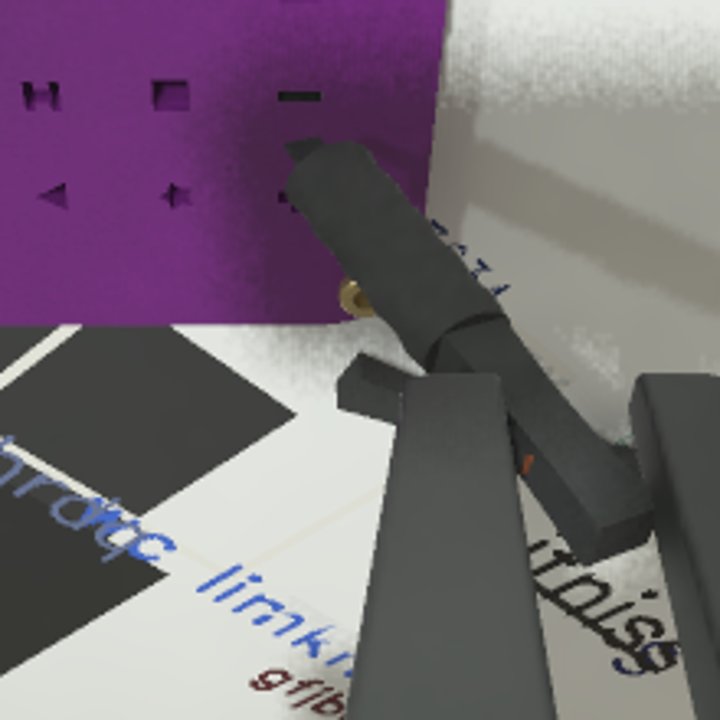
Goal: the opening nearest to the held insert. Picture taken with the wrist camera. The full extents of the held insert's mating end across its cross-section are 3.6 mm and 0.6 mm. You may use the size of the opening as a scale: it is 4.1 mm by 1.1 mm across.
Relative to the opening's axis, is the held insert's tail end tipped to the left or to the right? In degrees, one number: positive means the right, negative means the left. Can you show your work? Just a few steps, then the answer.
Leading end at [301, 142]
30 mm back along its center line: [479, 359]
If it were straight, that would be at [306, 382]
The difference has a component of 175.8 px to the right
At about 13.04 px/mm, that's 175.8 / 13.04 = 13.5 mm
Its tail end leans asin(13.5 / 30) = 27° that way, so its leading end points to the left
=> 27
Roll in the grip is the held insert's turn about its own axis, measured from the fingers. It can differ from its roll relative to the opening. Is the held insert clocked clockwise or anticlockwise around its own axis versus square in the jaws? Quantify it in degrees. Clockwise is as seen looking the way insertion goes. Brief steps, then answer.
Across its leading end, its midline runs from [283, 145] to [318, 138]
Square in the fingers, that would run from [283, 147] to [318, 136]
So it's rolled about 7° clockwise
=> 7 degrees clockwise
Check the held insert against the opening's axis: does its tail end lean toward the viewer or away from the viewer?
away
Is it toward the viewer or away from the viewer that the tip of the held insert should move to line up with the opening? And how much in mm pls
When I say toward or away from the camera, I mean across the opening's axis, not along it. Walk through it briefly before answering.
Leading end at [301, 142], opening at [300, 96]
Gap along the axis ≈ 6.9 mm
Pushed straight in, it lands at [300, 97]
Its miss has a component of 1.2 px away from the viewer
Scale that way ≈ 8.87 px/mm
Offset = 1.2 / 8.87 = 0.1 mm
=> 0.1 mm toward
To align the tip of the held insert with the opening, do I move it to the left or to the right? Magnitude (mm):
0.0 mm
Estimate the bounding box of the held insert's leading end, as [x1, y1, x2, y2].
[283, 136, 318, 148]
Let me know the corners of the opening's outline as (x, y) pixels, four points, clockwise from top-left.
[278, 91], [321, 91], [321, 101], [278, 101]
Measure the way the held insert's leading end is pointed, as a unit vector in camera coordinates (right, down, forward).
[-0.45, -0.66, 0.60]
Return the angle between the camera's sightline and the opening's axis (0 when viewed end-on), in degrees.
35
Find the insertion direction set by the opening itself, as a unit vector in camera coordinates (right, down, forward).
[0.00, -0.72, 0.69]
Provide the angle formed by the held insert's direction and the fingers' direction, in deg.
27
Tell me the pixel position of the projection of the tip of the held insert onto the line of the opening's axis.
[301, 140]
